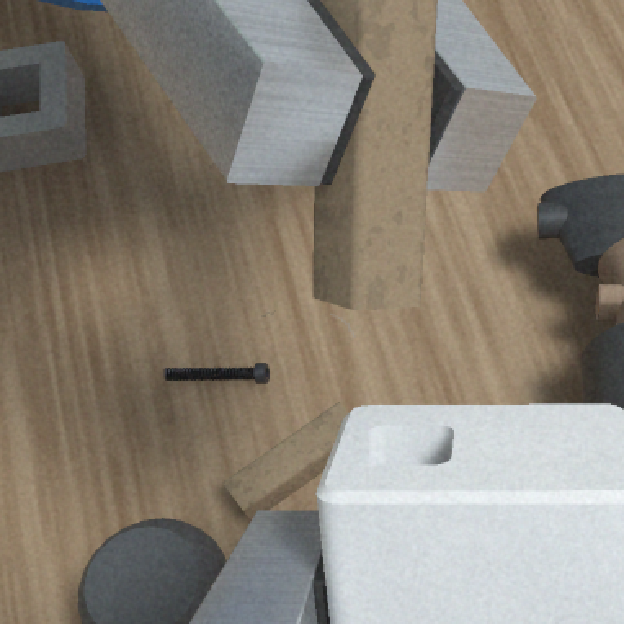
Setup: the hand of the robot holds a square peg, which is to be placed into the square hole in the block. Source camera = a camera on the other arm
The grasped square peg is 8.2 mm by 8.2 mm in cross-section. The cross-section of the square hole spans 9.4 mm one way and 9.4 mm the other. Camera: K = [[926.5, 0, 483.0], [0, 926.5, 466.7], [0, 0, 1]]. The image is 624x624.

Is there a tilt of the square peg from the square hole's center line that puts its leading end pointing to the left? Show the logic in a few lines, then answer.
Leading end at [366, 301]
20 mm back along its center line: [374, 81]
If it were straight, that would be at [350, 81]
The difference has a component of 23.4 px to the right
At about 11.22 px/mm, that's 23.4 / 11.22 = 2.1 mm
Its rear end leans asin(2.1 / 20) = 6° that way, so its leading end points to the left
=> Yes
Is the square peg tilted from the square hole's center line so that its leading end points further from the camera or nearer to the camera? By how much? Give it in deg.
7° nearer
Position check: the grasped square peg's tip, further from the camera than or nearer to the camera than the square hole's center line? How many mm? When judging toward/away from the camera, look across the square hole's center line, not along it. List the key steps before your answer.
Leading end at [366, 301], square hole at [408, 444]
Gap along the axis ≈ 15.0 mm
Pushed straight in, it lands at [376, 439]
Its miss has a component of 7.1 px further from the camera
Scale that way ≈ 4.07 px/mm
Offset = 7.1 / 4.07 = 1.7 mm
=> 1.7 mm further
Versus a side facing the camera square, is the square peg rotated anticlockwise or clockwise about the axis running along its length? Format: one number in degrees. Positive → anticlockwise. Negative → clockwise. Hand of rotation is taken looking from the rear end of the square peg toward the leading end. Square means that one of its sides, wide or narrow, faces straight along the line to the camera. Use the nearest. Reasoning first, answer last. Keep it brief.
Across its leading end, its midline runs from [330, 303] to [400, 299]
Square to the camera, that would run from [324, 298] to [408, 303]
So it's rolled about 35° anticlockwise
=> 35
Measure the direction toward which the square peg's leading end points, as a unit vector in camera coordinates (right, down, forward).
[-0.08, 0.94, 0.33]
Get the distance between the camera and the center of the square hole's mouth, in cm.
9.7 cm
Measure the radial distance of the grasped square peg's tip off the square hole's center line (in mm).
3.7
